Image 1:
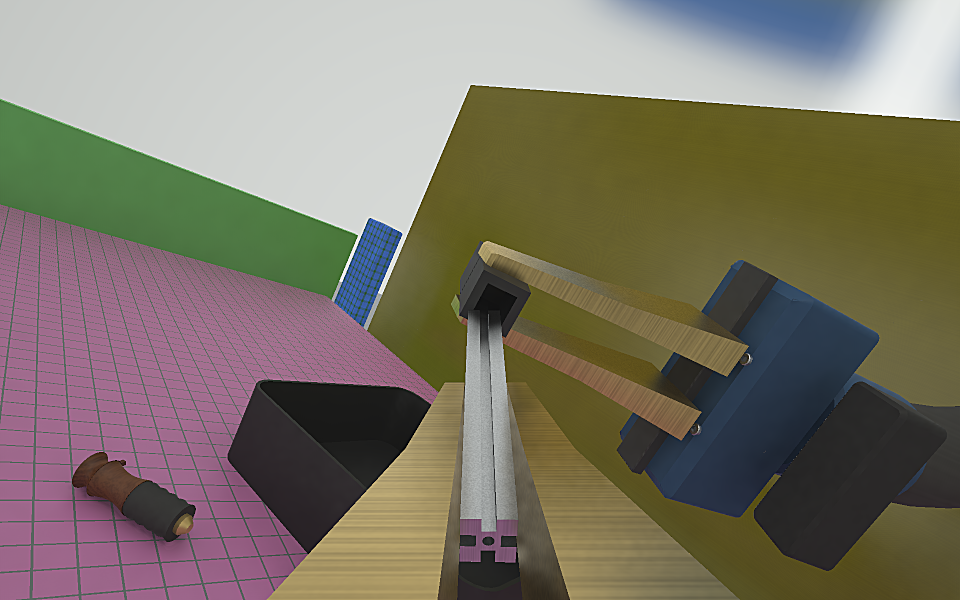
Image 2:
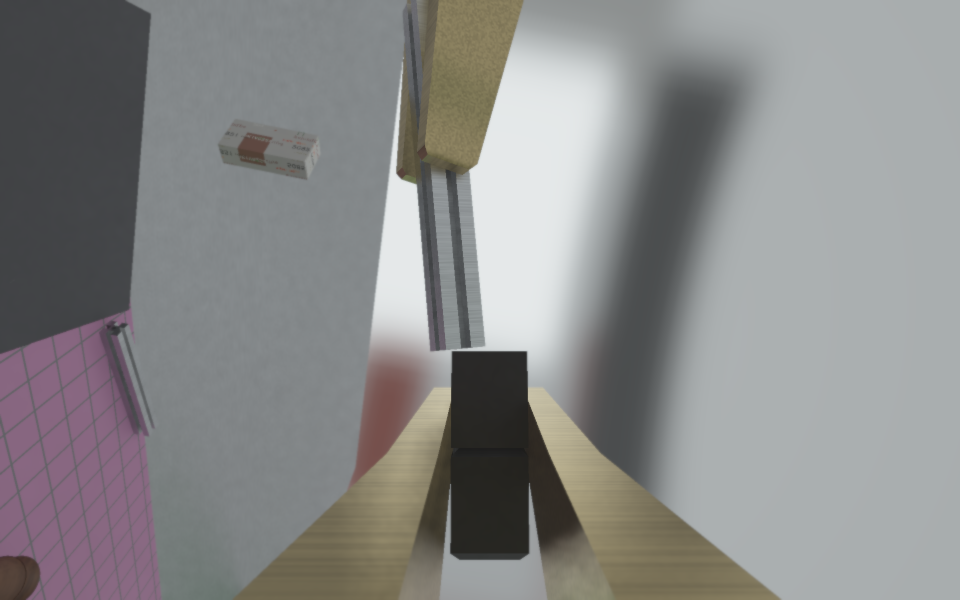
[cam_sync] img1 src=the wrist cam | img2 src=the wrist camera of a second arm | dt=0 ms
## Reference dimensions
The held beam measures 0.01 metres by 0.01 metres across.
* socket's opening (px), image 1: (494, 304)
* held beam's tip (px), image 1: (483, 324)
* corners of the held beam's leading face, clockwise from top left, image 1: (468, 310), (499, 310), (498, 338), (467, 338)
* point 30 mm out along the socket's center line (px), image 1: (500, 340)
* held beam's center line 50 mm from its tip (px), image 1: (485, 416)
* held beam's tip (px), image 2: (457, 349)
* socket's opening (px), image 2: (488, 352)
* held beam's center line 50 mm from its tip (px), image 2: (439, 145)
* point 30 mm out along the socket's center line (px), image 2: (488, 228)
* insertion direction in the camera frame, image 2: [0.00, 0.99, -0.11]
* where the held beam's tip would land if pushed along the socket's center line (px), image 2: (457, 352)
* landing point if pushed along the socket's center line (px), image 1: (483, 323)

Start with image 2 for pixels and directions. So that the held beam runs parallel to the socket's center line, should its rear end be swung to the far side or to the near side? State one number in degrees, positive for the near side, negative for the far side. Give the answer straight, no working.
-1

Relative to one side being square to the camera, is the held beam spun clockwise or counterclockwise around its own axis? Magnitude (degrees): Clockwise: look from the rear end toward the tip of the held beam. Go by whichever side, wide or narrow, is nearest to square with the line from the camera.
counterclockwise, 24°

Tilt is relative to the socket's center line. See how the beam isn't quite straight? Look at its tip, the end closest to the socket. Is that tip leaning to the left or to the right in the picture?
Right

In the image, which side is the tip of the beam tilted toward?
Right

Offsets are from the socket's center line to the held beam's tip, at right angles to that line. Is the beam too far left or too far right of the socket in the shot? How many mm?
Left, 7 mm

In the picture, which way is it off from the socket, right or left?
left

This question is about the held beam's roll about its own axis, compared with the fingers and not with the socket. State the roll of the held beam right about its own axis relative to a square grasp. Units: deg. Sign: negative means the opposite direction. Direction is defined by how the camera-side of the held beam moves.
-1

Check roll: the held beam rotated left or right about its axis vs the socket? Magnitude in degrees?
right, 26°
